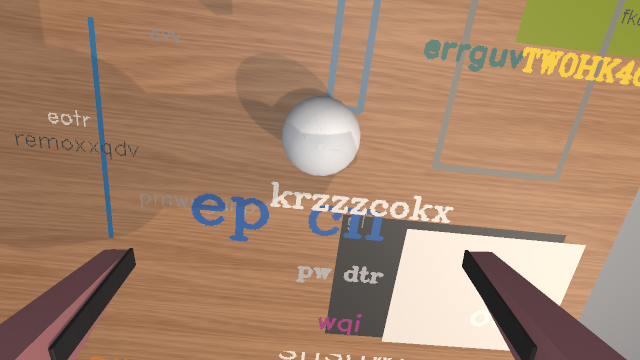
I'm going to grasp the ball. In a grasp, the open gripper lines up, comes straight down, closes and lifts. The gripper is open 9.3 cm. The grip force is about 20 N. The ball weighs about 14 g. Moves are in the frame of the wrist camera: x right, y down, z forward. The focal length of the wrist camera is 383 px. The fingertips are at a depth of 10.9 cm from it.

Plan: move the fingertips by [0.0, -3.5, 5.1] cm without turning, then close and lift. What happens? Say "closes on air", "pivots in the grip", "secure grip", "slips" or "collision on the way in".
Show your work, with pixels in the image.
Open fingertips: [195, 148] and [418, 151]
Their height above the table: 3.3 cm
Way in: clear.
The fingers overlap it by 0.3 cm from their tips.
They meet a corner or a slope.
That's too steep for friction to hold.
Answer: slips

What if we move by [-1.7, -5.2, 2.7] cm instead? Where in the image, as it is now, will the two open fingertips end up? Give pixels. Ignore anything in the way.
[124, 92] and [388, 97]

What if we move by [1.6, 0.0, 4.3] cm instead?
[229, 234] and [463, 236]

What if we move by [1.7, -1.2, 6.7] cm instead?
[244, 199] and [445, 201]

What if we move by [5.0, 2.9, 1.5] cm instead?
[315, 338] and [598, 337]
